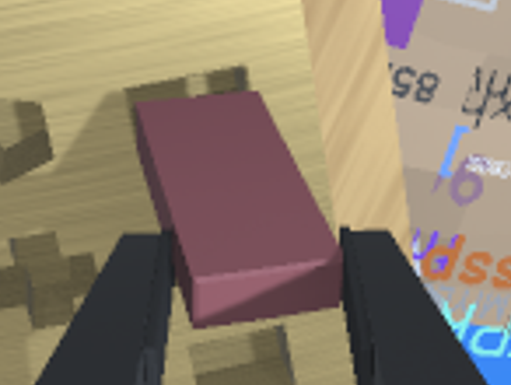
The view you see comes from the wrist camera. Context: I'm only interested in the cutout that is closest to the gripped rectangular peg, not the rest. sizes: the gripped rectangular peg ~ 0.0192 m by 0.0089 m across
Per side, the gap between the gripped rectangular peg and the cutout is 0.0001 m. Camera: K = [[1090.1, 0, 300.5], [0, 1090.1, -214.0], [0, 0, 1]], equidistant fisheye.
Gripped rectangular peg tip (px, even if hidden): (196, 118)
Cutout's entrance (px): (190, 104)
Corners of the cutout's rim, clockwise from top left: (126, 90), (244, 67), (252, 118), (136, 141)
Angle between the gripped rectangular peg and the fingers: 18.8°
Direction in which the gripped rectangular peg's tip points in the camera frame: [-0.29, -0.26, 0.92]
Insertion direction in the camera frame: [-0.23, -0.07, 0.97]
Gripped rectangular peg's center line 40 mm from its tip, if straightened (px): (242, 233)
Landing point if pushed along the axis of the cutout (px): (189, 99)

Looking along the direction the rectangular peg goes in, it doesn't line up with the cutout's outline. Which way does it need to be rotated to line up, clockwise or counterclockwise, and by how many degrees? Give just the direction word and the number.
counterclockwise 8.2

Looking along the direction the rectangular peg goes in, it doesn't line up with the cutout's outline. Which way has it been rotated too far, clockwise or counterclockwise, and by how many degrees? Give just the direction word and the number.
clockwise 8.2

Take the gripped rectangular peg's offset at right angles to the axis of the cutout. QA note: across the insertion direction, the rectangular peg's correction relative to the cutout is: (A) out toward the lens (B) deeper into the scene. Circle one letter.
B

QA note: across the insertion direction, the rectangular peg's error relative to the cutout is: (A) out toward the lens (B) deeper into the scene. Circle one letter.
A

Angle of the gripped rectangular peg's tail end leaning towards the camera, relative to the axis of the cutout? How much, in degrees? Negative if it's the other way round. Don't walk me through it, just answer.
-12.2

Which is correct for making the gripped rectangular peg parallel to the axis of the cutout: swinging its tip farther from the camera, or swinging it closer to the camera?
Farther

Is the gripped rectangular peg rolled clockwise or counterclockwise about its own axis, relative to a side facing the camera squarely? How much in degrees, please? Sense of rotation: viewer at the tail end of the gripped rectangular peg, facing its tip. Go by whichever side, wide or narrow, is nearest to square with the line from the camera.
Clockwise, 18.4°
